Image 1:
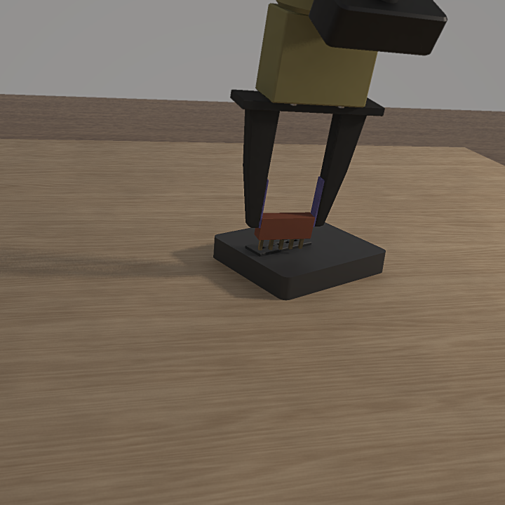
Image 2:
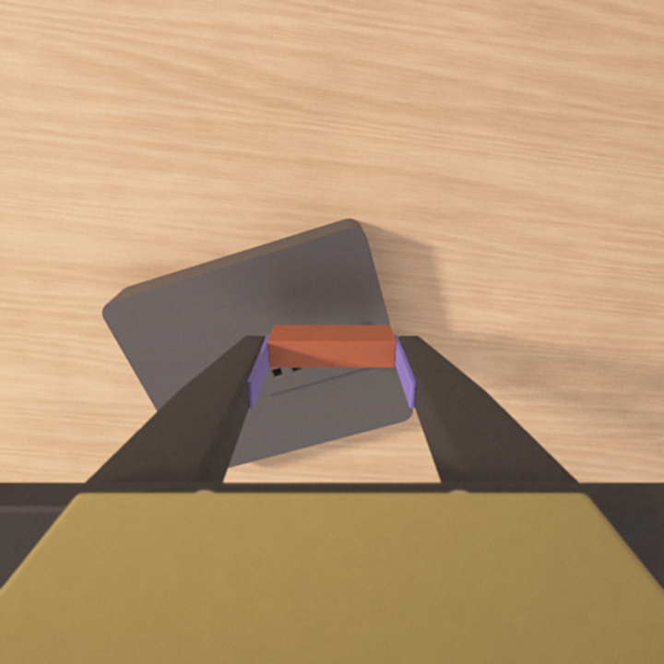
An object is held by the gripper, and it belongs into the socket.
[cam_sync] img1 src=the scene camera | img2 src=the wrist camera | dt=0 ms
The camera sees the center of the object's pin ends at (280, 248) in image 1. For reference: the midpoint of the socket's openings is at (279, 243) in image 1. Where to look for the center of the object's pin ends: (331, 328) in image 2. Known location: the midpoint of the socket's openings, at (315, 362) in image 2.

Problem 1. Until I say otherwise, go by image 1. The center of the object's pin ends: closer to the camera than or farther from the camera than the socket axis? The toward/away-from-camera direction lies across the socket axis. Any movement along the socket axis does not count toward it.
closer
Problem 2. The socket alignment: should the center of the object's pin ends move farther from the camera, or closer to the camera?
farther
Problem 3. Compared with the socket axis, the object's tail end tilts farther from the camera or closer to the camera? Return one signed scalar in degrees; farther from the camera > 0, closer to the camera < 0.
-5
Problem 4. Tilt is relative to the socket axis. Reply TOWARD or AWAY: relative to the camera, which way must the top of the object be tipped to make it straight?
AWAY
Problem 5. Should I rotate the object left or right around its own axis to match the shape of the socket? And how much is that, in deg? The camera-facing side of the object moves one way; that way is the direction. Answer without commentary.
right, 17 degrees
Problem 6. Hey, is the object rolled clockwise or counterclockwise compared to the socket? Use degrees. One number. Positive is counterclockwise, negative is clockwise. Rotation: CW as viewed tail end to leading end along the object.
-17
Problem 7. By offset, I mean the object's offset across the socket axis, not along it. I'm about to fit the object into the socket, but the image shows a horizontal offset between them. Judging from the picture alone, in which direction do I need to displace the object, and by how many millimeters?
Left, 1.2 mm.
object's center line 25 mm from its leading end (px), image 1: (286, 217)
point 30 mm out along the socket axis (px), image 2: (315, 405)
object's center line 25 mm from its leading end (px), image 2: (331, 352)
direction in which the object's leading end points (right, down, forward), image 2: [0.00, -0.33, 0.94]
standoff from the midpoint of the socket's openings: 0.31 cm
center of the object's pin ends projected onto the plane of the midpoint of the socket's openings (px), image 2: (331, 324)
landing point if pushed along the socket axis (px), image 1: (279, 252)
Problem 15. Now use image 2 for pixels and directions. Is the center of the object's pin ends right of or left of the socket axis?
right
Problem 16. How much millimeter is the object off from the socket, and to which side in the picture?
7.1 mm to the right
